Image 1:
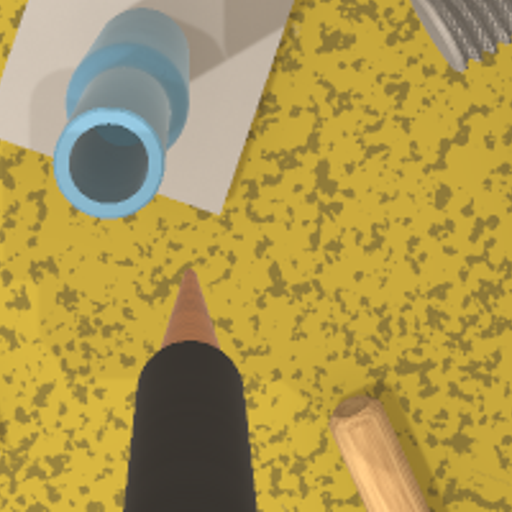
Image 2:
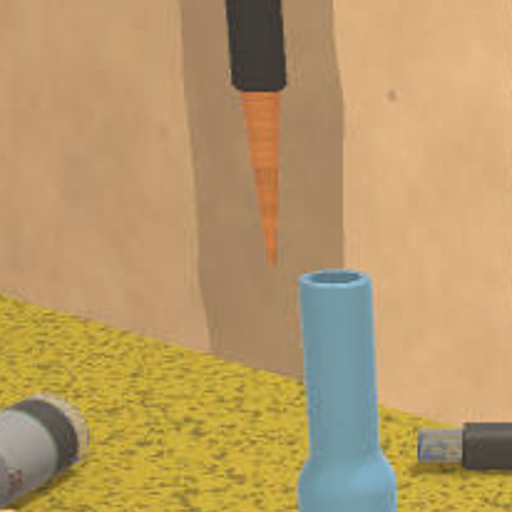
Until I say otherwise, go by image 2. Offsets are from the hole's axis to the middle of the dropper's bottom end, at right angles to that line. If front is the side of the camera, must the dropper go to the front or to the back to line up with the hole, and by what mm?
To the front, 12.5 mm.
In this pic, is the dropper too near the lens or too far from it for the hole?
Too far
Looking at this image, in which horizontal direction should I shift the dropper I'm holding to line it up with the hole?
To the right.
